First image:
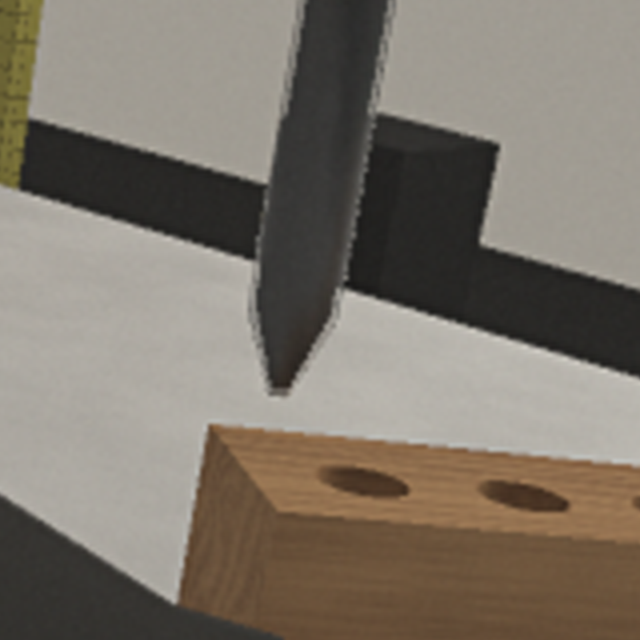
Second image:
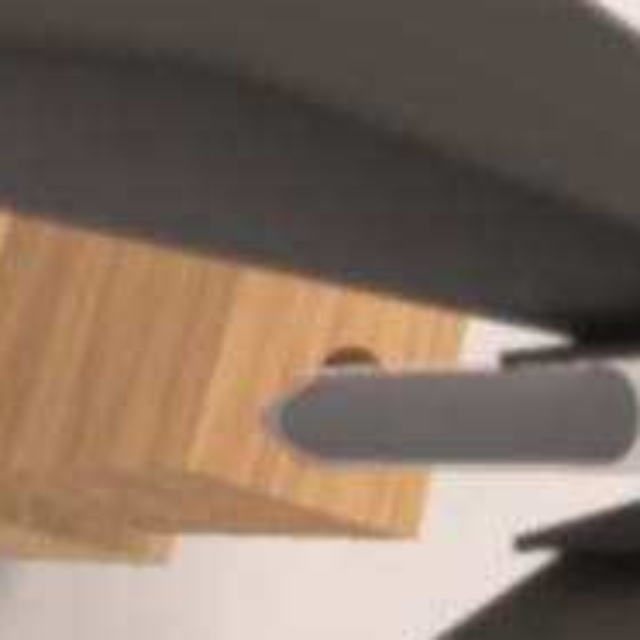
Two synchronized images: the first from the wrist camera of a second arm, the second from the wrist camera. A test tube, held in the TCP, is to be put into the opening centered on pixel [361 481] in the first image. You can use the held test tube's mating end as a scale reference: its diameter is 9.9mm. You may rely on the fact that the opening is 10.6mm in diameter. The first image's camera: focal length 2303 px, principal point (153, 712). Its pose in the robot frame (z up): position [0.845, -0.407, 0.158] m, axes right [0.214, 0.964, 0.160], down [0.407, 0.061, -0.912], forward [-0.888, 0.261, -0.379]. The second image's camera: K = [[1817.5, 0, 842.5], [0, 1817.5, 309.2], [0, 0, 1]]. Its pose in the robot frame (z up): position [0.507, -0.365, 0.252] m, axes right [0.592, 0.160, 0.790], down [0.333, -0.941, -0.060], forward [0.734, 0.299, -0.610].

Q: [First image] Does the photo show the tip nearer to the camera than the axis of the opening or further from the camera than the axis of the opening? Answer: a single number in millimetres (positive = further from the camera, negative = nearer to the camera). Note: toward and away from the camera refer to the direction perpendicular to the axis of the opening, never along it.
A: 9.8
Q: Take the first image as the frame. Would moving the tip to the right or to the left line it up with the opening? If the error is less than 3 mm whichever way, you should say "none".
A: right
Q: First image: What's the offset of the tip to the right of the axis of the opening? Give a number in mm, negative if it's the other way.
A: -10.6
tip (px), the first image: (278, 394)
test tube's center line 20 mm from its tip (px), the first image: (310, 212)
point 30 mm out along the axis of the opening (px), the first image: (419, 200)
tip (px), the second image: (268, 420)
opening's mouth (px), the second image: (353, 394)
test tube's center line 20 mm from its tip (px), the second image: (397, 418)
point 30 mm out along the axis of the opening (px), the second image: (545, 385)
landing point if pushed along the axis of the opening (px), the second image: (237, 421)
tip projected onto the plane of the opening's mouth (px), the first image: (269, 439)
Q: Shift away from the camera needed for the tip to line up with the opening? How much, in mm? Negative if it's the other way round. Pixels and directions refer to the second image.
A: 14.3
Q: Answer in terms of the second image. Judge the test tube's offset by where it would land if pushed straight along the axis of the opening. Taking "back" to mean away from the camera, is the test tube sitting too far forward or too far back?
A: too far forward
